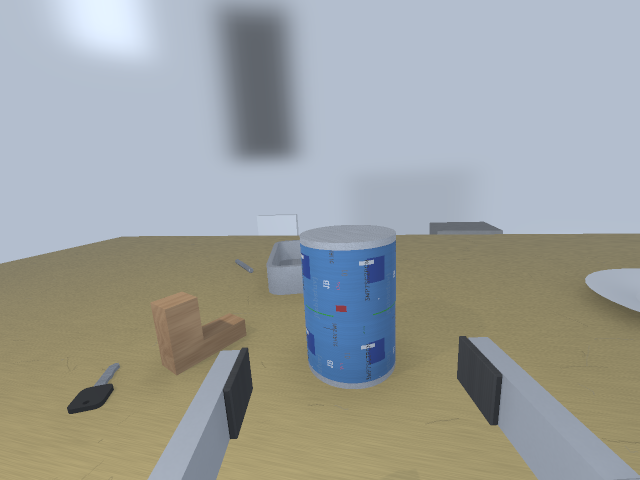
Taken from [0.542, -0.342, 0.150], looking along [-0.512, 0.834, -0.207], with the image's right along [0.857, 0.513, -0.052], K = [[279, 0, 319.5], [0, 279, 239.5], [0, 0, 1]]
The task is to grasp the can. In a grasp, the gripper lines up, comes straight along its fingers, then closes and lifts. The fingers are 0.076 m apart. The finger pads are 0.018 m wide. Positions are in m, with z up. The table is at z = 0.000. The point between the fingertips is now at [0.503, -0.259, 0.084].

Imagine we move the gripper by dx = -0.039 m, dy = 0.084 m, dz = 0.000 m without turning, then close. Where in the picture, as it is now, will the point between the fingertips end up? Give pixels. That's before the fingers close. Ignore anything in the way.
[352, 277]

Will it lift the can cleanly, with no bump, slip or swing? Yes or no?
No

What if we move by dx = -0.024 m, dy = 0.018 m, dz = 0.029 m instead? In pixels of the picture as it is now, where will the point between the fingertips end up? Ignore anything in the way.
[320, 266]

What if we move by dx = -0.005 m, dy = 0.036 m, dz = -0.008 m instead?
[374, 333]

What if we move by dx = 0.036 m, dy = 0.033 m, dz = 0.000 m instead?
[470, 341]

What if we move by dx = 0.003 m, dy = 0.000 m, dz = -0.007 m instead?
[361, 380]

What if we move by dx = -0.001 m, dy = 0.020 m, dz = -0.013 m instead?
[371, 362]

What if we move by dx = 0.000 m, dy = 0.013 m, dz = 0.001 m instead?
[366, 341]

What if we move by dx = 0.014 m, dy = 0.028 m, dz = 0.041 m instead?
[413, 239]

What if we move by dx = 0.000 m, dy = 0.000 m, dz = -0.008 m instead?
[354, 381]
